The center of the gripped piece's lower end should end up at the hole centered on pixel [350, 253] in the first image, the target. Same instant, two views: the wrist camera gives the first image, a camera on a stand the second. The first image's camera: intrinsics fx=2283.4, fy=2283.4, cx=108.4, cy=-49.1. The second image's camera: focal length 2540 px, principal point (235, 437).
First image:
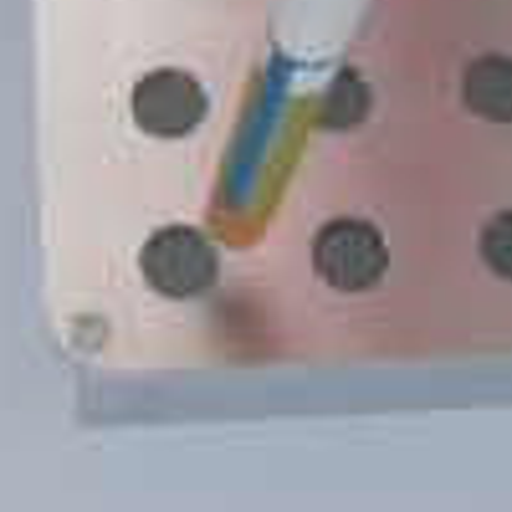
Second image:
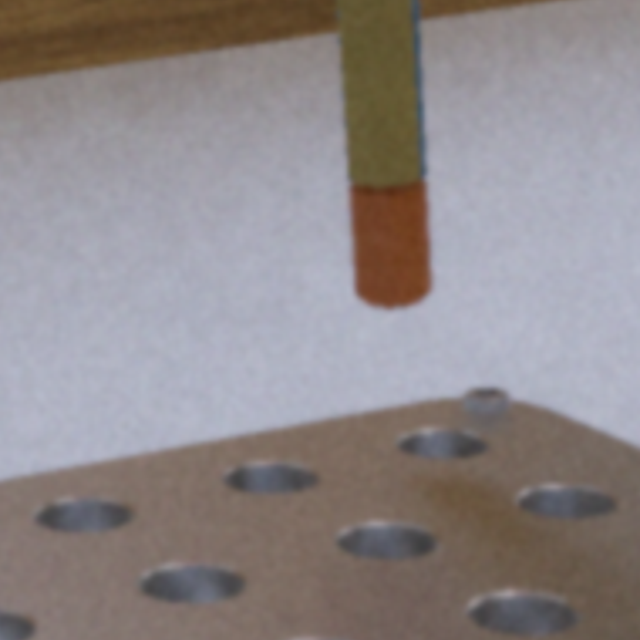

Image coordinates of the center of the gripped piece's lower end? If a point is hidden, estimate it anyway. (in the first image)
(235, 220)

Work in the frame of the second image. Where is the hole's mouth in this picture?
(270, 477)

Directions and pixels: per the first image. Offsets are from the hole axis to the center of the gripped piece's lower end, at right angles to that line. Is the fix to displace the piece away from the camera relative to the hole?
Yes

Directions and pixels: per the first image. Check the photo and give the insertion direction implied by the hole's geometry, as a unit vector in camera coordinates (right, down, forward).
[0.00, 0.44, 0.90]

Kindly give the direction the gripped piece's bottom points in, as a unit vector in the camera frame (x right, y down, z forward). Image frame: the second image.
[0.07, 0.94, 0.34]

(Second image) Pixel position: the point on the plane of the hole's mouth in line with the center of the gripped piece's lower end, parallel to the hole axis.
(391, 451)

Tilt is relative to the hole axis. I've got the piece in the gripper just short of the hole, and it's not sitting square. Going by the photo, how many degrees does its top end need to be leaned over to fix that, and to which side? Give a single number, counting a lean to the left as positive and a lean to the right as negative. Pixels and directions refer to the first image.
4°

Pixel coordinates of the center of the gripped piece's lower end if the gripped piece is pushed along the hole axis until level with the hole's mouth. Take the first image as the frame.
(229, 263)

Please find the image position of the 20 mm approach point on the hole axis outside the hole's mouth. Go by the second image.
(271, 292)

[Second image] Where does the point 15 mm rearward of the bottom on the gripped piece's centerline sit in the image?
(386, 161)

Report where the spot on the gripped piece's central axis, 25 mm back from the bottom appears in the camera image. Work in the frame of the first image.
(263, 147)

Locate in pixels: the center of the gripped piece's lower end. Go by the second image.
(394, 300)

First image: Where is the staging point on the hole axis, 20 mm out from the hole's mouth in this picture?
(365, 200)
